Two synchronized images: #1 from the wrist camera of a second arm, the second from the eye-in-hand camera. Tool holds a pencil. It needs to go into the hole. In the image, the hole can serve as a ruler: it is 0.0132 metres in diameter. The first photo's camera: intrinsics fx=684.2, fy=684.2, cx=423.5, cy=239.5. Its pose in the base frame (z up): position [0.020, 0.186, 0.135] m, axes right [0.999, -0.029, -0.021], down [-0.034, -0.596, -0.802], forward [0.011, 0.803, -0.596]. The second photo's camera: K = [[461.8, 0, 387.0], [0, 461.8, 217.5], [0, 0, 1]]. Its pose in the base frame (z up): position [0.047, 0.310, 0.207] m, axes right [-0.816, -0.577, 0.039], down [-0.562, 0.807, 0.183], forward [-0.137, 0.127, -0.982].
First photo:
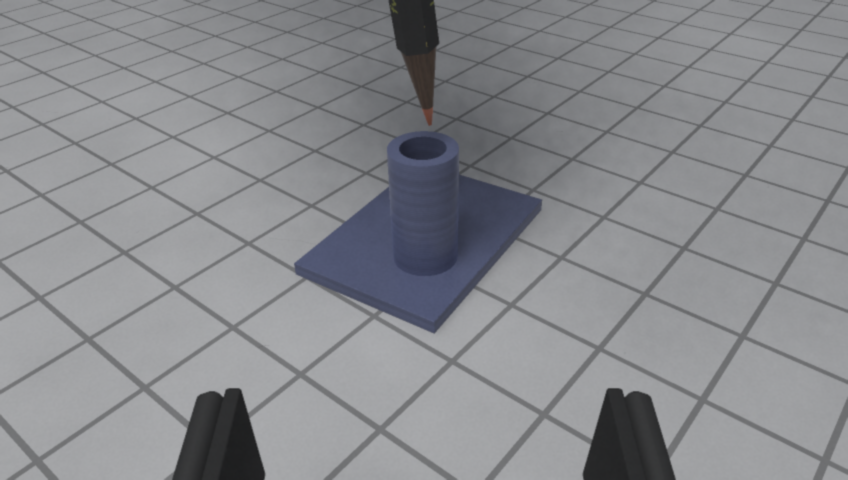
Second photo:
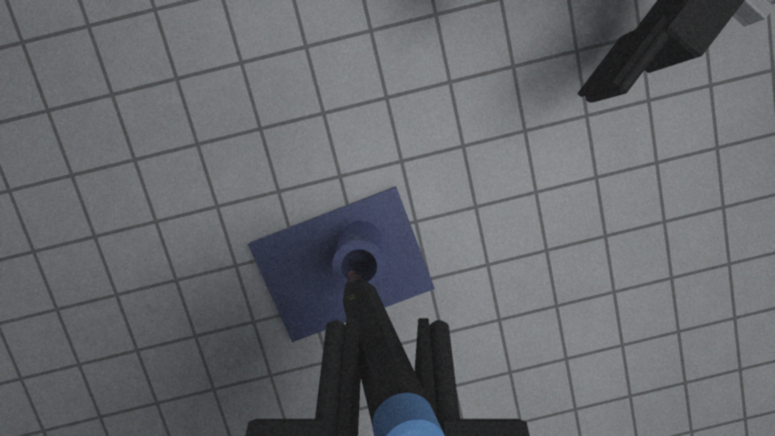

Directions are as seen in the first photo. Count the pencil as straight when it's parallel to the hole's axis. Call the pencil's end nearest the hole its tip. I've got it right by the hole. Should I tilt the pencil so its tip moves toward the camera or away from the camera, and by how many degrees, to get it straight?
Tip toward the camera, 5°
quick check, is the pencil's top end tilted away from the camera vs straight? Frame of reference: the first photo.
no
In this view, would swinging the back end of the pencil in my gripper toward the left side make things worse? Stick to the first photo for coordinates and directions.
Yes
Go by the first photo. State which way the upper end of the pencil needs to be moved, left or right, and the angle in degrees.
Right, 7 degrees
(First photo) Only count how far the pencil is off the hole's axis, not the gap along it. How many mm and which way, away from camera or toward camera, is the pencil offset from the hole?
2 mm away from the camera.
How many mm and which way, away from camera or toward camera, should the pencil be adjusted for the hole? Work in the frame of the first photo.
2 mm toward the camera.
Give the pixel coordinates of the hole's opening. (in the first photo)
[422, 148]
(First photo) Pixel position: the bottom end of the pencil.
[430, 124]
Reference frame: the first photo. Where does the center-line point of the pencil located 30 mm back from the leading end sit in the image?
[414, 19]
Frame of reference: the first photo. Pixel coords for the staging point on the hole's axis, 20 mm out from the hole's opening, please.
[421, 79]
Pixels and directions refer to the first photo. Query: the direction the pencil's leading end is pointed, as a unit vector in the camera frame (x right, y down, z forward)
[0.14, 0.74, 0.65]
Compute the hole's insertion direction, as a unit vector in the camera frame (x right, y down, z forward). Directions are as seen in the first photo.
[0.02, 0.80, 0.60]
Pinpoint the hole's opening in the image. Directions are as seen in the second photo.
[359, 266]
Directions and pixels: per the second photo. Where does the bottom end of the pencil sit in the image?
[351, 272]
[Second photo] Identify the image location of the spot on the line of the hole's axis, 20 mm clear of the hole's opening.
[357, 284]
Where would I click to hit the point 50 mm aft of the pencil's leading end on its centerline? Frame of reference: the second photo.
[371, 331]
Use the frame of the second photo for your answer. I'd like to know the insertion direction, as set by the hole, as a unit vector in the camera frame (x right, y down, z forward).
[-0.04, -0.18, 0.98]
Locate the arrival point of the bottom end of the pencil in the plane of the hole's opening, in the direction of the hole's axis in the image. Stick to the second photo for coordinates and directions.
[351, 267]
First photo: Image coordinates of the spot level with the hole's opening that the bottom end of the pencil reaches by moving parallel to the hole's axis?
[430, 144]
